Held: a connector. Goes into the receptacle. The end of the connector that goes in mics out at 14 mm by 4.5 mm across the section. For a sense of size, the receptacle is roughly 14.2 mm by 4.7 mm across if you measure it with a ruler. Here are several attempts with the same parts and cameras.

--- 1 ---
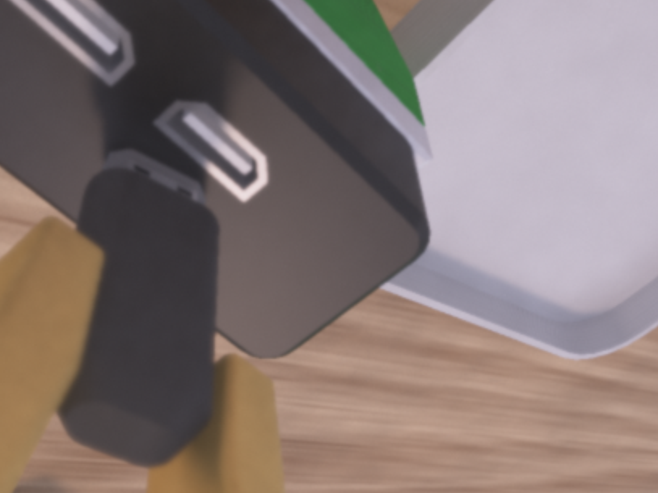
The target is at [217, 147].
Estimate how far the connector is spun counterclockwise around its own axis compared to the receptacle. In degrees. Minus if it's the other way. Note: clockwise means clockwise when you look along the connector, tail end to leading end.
15

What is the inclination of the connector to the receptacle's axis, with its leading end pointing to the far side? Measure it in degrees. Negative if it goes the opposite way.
1

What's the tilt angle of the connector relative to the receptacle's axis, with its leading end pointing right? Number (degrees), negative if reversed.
-1

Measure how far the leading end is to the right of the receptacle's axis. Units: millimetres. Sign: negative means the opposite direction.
-7.3

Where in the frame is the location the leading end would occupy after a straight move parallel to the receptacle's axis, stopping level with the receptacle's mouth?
[158, 176]

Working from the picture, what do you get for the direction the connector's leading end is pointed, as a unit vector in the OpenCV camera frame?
[-0.07, -0.63, 0.77]

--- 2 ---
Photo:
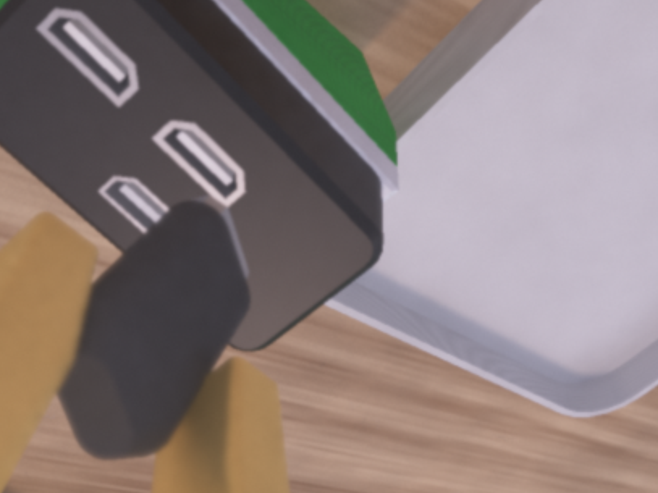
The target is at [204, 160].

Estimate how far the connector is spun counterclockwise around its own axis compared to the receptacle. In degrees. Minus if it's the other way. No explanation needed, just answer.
-25

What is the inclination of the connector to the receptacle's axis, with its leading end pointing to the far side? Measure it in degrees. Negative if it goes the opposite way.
7

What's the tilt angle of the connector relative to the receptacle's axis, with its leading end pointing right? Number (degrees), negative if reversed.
10

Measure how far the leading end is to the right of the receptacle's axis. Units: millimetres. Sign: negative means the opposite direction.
6.1

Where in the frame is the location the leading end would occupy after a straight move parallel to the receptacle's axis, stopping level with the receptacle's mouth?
[244, 159]

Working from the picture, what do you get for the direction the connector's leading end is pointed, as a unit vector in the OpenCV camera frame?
[0.15, -0.41, 0.90]

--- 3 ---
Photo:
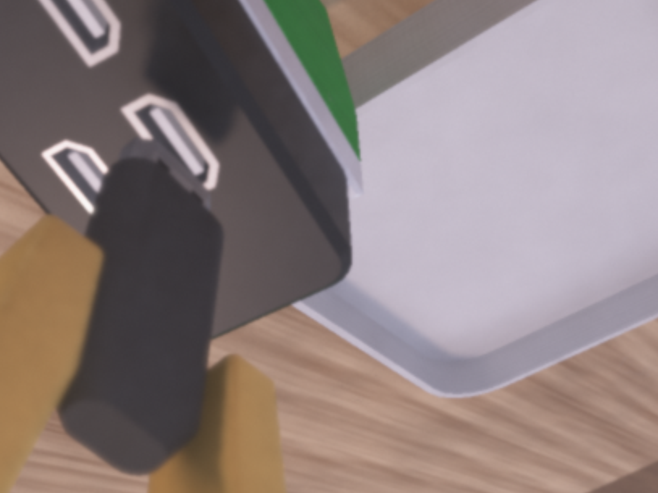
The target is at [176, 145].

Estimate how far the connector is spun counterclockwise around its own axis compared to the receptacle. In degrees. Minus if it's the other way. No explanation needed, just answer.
11

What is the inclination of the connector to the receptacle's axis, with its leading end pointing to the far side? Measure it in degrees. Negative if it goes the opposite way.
0

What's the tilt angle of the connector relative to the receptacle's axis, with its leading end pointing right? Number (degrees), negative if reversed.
1

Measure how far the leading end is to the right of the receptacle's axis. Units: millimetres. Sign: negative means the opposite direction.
0.1

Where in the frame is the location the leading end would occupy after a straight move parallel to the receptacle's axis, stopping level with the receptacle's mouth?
[177, 145]

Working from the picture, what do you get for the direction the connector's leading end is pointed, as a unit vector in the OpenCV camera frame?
[-0.01, -0.64, 0.76]

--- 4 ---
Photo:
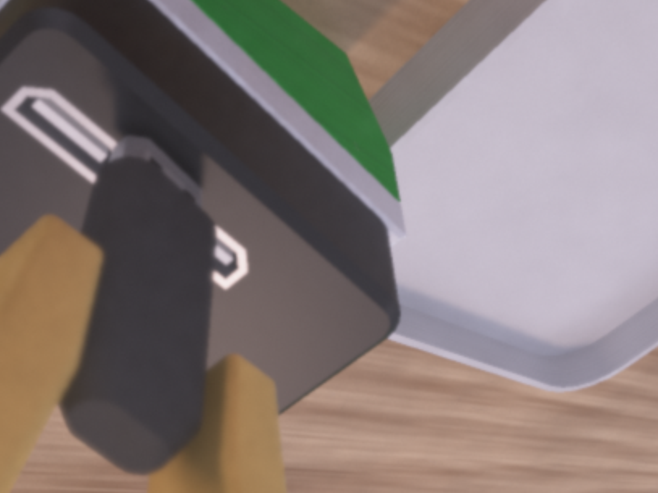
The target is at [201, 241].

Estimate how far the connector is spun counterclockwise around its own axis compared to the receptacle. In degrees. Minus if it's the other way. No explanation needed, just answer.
-4

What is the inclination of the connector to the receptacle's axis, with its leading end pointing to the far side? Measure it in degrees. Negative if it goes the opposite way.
0

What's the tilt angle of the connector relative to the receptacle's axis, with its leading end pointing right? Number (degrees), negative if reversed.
0

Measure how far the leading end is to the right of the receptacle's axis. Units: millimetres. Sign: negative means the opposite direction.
-6.3

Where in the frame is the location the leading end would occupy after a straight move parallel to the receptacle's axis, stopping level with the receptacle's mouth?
[164, 166]

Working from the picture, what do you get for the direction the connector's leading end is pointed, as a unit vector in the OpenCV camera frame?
[-0.05, -0.65, 0.76]

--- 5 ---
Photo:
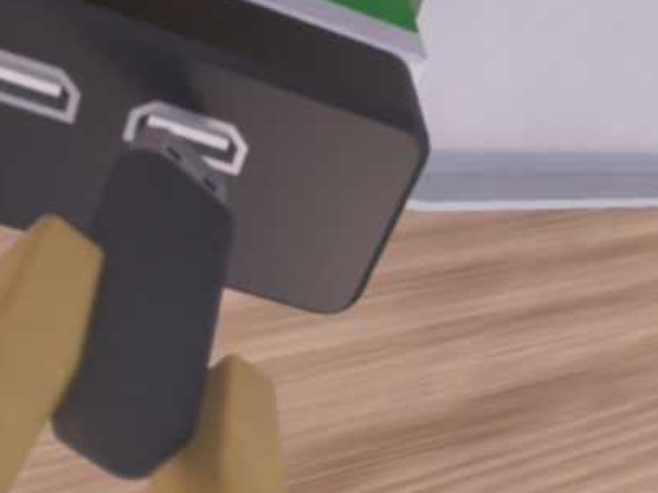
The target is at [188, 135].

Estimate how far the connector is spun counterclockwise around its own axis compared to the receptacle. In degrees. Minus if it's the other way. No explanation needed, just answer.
-26

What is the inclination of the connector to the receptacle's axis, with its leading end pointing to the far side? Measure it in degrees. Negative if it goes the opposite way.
-7

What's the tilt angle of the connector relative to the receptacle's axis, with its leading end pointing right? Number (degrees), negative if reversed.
5

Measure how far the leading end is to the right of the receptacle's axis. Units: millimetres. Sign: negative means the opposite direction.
0.0

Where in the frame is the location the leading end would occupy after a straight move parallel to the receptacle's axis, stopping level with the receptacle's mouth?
[188, 135]

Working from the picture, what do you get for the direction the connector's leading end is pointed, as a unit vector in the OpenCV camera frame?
[0.04, -0.69, 0.72]

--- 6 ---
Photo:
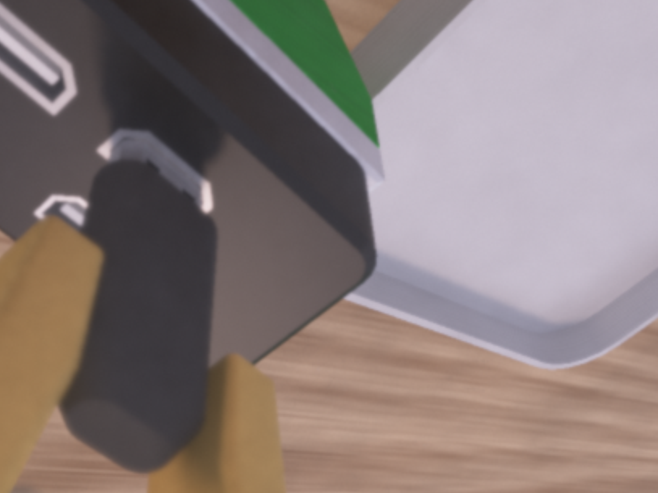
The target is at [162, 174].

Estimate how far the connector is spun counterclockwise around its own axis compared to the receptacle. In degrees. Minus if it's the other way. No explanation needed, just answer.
0

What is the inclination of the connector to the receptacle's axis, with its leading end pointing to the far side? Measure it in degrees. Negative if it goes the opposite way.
0

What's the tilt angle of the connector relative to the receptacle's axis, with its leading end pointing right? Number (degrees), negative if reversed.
0

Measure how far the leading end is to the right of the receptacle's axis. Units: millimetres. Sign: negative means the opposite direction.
0.0

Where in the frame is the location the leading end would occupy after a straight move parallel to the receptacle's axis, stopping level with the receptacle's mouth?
[162, 174]

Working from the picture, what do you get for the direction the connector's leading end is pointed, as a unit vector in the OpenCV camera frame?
[-0.05, -0.64, 0.77]

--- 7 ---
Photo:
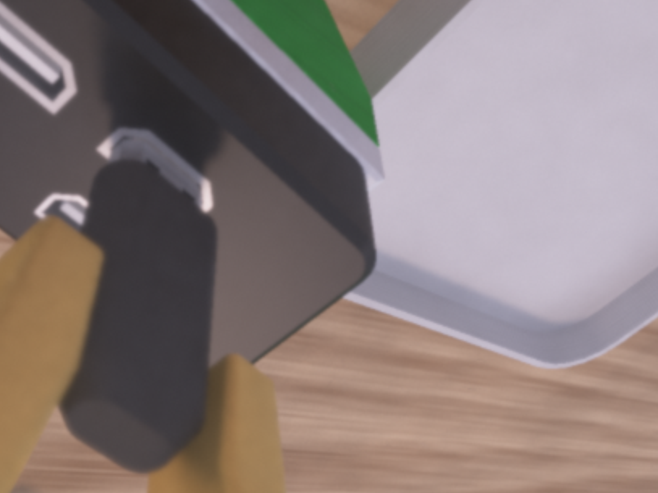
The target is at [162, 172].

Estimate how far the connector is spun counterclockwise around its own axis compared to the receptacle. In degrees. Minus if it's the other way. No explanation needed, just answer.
0

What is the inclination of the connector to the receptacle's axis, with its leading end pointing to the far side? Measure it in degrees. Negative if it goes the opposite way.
0

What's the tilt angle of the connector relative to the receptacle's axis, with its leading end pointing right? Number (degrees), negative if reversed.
0

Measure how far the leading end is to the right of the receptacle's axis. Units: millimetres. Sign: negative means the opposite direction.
0.0

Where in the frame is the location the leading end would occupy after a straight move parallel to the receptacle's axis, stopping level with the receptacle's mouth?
[162, 173]

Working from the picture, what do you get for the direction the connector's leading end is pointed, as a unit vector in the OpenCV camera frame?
[-0.05, -0.64, 0.77]

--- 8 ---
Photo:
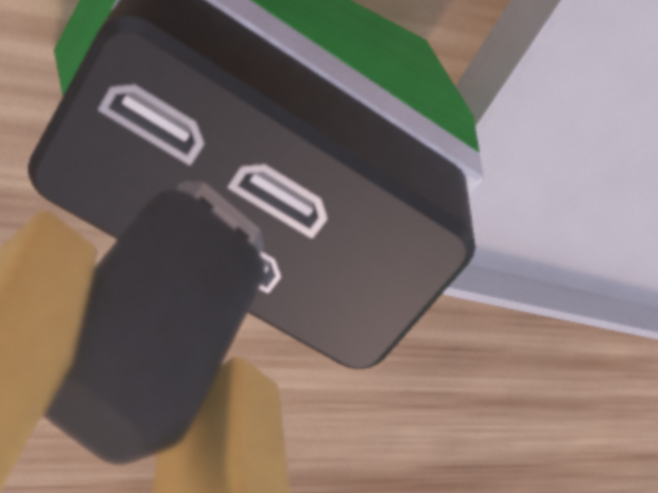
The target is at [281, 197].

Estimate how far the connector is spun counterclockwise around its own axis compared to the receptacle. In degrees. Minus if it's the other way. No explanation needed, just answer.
-6

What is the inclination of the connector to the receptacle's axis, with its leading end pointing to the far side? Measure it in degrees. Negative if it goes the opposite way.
3

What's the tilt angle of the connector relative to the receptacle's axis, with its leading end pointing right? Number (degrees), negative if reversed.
8

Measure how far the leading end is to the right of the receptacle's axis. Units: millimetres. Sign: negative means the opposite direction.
-7.9

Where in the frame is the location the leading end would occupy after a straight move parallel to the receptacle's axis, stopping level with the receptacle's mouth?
[244, 135]

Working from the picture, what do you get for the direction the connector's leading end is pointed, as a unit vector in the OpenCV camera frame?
[0.16, -0.51, 0.85]
